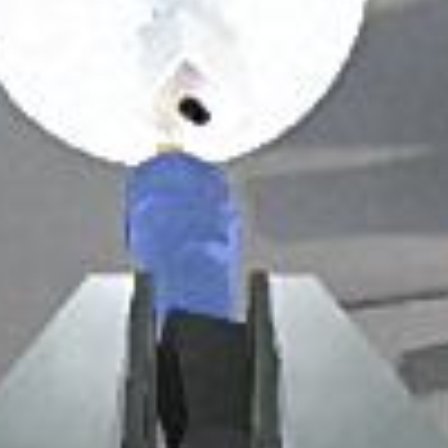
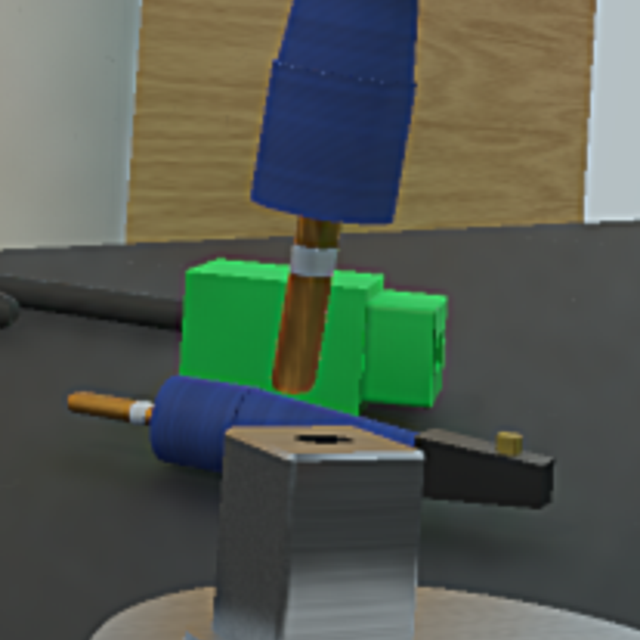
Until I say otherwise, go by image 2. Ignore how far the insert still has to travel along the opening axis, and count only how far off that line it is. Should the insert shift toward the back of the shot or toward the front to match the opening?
Toward the front

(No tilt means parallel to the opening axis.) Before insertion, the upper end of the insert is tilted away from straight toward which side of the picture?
Right

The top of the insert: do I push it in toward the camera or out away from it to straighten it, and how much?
Out away from the camera, 4 degrees

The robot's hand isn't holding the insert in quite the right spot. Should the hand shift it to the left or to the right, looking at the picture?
It should shift it to the right.

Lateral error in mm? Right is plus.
-2.6 mm
